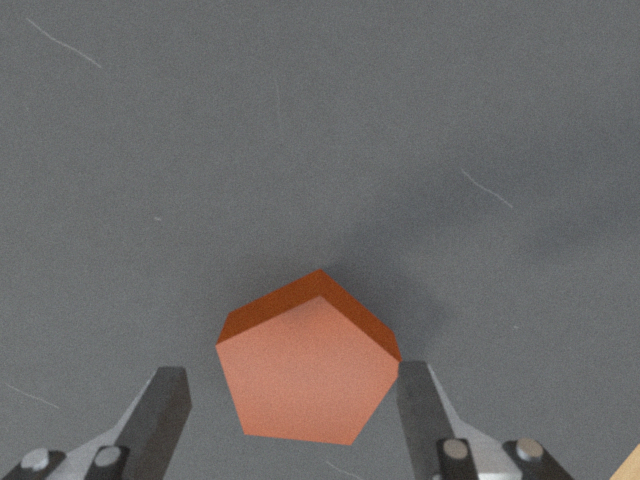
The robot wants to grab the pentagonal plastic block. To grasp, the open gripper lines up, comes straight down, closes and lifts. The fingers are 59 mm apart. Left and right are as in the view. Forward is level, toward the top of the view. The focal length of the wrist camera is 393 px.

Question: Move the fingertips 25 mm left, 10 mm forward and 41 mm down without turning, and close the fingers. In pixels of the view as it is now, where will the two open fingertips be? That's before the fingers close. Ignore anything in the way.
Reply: (151, 288) and (310, 284)

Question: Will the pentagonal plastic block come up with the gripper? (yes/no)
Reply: no

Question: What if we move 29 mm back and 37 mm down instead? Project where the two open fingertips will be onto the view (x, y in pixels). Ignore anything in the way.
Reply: (226, 378) and (374, 375)

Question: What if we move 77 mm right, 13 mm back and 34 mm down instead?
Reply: (426, 350) and (582, 346)
